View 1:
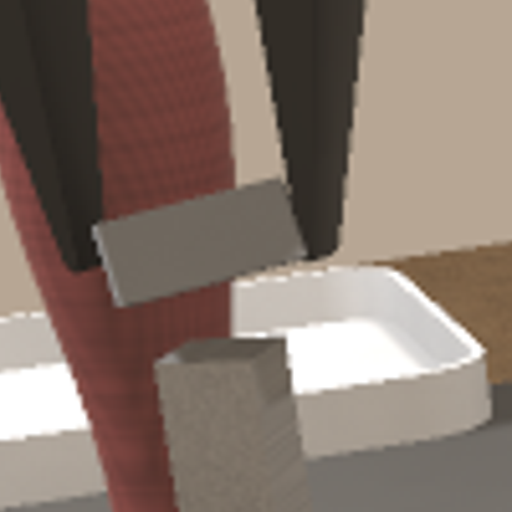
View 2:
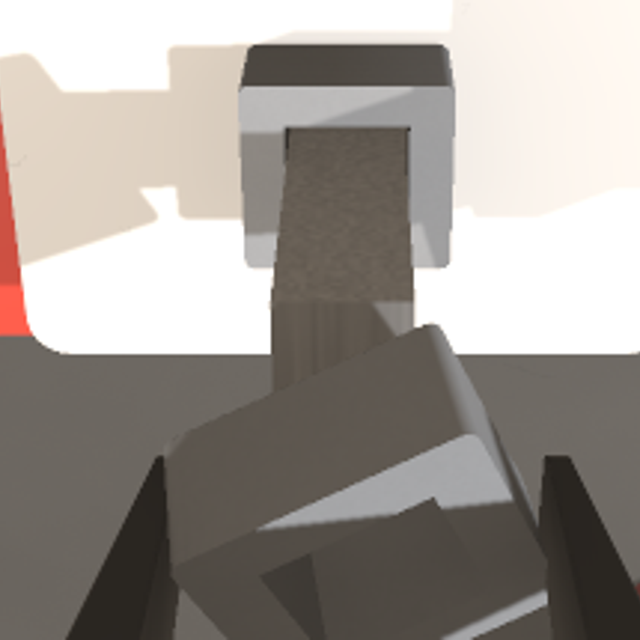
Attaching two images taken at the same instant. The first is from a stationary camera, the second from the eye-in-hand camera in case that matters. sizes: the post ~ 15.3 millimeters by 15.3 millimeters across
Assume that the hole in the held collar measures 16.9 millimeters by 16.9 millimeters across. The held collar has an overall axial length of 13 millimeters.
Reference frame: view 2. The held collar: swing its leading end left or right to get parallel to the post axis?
Right
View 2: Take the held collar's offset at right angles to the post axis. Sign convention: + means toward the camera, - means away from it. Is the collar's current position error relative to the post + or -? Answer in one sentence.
The error is -.
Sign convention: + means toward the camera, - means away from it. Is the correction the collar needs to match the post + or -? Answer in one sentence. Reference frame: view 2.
The correction is +.
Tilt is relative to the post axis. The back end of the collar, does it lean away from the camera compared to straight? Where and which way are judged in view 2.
Yes
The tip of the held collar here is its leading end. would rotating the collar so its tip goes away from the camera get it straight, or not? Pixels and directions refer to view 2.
yes
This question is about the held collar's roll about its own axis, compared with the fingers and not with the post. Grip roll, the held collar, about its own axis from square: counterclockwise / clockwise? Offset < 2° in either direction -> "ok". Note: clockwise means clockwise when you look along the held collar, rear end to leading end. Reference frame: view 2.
Counterclockwise
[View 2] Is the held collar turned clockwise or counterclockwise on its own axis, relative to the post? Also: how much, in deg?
Counterclockwise, 22°
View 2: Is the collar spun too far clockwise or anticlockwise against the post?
anticlockwise
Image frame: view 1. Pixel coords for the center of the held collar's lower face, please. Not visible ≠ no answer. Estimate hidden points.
(214, 283)
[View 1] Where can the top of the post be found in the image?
(220, 349)
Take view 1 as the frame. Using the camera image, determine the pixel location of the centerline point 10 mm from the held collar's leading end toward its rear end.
(194, 219)
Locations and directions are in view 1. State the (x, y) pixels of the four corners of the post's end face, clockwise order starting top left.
(154, 364), (190, 339), (285, 335), (251, 360)
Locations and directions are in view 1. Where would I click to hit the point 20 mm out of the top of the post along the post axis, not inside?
(199, 221)
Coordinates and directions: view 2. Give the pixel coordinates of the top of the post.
(343, 361)
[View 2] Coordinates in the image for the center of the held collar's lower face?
(352, 463)
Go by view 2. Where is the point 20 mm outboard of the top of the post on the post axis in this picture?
(339, 517)
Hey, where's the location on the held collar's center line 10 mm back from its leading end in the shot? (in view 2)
(373, 556)
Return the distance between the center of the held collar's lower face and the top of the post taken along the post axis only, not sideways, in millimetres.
9 mm
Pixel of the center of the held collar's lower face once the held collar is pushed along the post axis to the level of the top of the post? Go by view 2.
(353, 394)
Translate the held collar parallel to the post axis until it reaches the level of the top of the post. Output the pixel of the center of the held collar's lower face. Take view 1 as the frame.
(224, 343)
